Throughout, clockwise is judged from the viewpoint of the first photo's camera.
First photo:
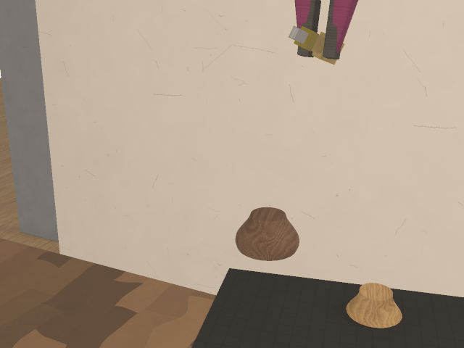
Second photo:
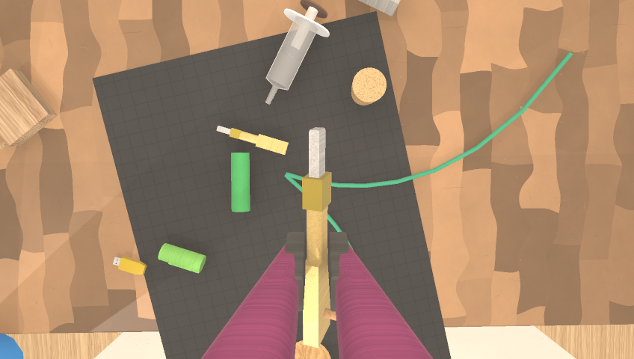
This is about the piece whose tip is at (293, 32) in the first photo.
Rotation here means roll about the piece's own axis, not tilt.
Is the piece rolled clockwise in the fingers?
yes
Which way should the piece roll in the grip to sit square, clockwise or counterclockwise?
counterclockwise
